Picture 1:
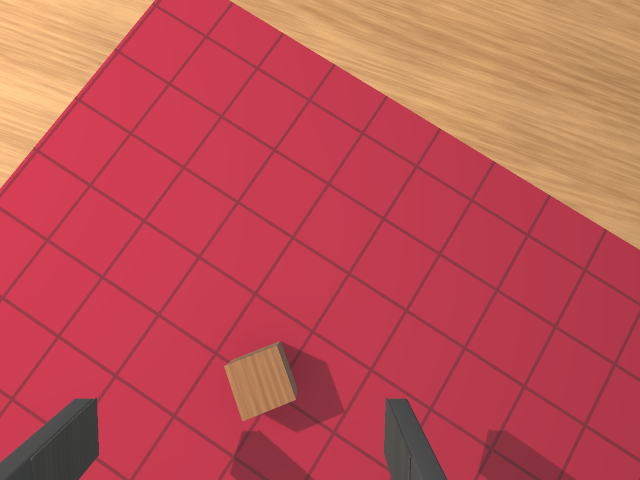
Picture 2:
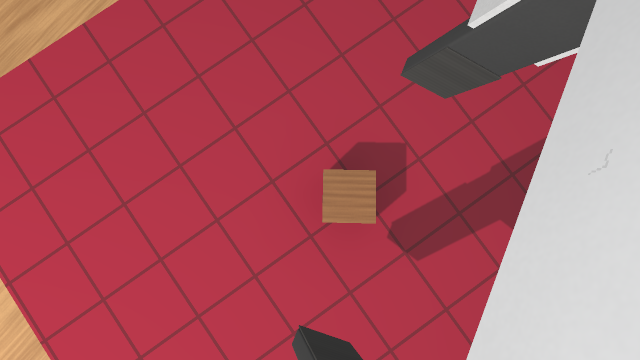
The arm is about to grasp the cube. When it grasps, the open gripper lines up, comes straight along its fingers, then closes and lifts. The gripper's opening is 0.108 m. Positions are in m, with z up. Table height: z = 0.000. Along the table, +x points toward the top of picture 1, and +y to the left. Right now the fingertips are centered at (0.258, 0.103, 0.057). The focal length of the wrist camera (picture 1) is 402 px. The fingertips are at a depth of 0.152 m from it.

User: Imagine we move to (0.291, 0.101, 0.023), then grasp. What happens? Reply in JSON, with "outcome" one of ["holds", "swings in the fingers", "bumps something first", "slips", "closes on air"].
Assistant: {"outcome": "slips"}

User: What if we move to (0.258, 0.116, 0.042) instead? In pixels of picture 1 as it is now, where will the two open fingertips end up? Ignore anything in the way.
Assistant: (83, 416) and (346, 415)

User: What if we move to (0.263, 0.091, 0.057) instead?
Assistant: (132, 413) and (416, 413)
